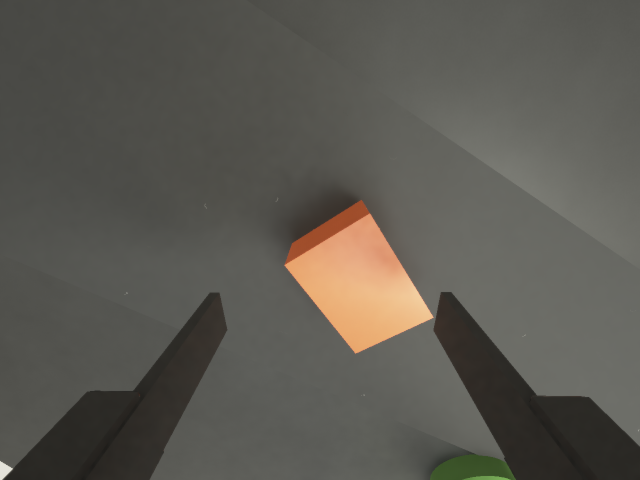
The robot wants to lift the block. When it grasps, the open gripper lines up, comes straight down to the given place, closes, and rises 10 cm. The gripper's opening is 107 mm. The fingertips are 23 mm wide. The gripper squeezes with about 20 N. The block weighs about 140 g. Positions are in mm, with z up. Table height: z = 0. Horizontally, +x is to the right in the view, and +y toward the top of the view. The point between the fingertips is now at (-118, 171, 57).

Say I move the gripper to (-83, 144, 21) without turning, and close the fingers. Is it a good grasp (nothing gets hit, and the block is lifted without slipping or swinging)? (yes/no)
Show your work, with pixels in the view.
Open fingertips: (302, 308) and (459, 308)
Their height above the table: 21 mm
Way in: clear.
The fingers overlap it by 12 mm from their tips.
Width at the pads: 71 mm
Once gripped, the pads press on it about 15° from head-on.
Weight: about 140 g
Center of mass: (358, 278), 24 mm horizontally from the middle of where it's gripped
The pads can hold that.
Answer: yes
